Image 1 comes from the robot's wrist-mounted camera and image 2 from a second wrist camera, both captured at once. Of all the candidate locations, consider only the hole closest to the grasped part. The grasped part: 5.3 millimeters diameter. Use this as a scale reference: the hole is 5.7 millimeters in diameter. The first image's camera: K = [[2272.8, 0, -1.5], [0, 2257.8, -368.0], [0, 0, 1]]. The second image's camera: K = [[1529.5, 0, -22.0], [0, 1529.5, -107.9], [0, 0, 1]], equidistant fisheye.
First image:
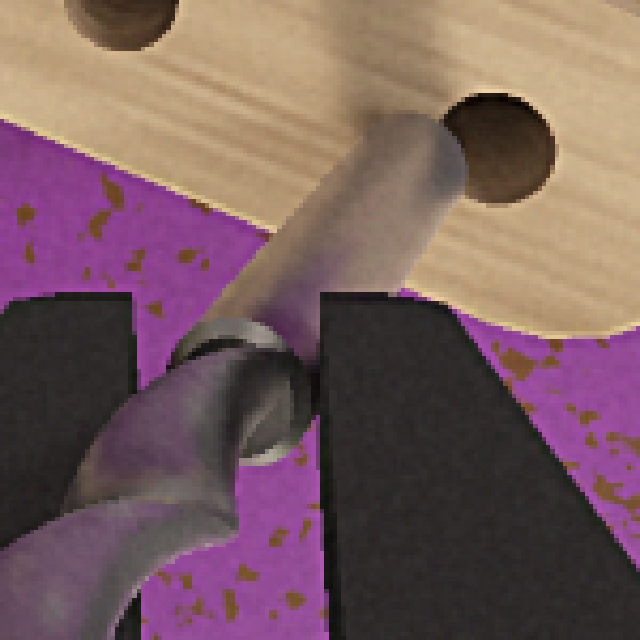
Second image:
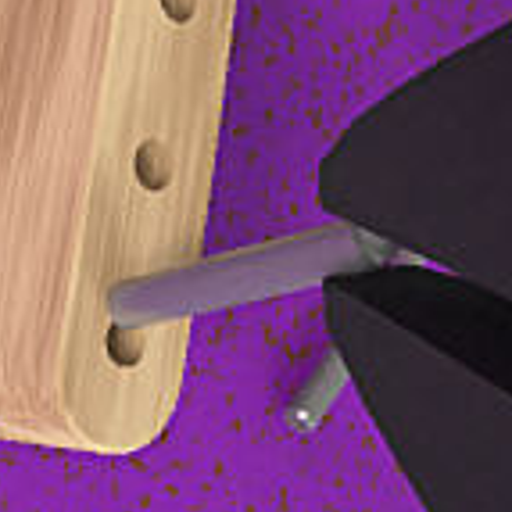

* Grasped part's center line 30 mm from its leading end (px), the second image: (360, 244)
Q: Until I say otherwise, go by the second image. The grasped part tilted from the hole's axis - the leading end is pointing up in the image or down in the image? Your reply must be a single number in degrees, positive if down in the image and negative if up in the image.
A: 11
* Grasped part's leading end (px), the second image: (121, 306)
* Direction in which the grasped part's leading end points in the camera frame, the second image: [-0.66, 0.36, 0.66]
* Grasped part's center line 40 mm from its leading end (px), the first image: (159, 493)
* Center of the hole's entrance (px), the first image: (494, 149)
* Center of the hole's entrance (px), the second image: (126, 340)
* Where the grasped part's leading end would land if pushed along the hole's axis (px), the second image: (117, 306)
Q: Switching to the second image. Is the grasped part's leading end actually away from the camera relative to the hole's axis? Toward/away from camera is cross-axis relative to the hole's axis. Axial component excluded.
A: No
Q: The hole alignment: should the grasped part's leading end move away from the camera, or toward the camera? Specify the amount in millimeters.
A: Away, 1.5 mm
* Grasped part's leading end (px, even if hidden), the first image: (412, 164)
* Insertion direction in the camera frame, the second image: [-0.60, 0.19, 0.78]
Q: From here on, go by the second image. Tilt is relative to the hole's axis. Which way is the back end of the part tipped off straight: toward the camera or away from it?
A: The back end is tipped away from the camera.
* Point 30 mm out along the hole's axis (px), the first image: (503, 485)
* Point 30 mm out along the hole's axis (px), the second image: (351, 346)
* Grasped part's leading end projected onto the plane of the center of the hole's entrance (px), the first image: (413, 159)
